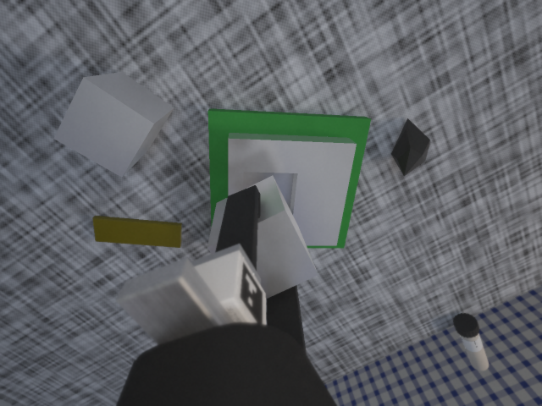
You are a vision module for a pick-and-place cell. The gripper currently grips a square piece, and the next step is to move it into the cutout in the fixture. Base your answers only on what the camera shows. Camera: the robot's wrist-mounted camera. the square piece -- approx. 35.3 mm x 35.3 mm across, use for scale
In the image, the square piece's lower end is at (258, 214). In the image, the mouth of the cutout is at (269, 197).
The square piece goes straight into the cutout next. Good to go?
Not yet. Swing the square piece's tail end 5.1 degrees farther from the camera, pivoting on its leading end. Turn it 29.0 degrees clockwise, as seen from its tail end. Shift the square piece 8.2 mm right and 4.3 mm farther from the camera. Then slide it straight in.
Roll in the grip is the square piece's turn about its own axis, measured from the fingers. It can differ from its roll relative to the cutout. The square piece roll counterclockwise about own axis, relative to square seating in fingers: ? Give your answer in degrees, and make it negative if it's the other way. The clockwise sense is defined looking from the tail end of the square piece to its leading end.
+1.5
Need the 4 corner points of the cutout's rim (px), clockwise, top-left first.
(243, 171), (297, 173), (292, 220), (242, 219)
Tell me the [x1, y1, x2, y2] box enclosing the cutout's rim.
[242, 171, 297, 220]
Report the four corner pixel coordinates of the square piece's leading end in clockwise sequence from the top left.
(216, 202), (272, 175), (298, 225), (245, 250)
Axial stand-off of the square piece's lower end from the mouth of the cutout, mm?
29.5 mm
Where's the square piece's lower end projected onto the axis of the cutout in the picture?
(273, 218)
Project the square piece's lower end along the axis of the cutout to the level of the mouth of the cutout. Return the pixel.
(256, 193)
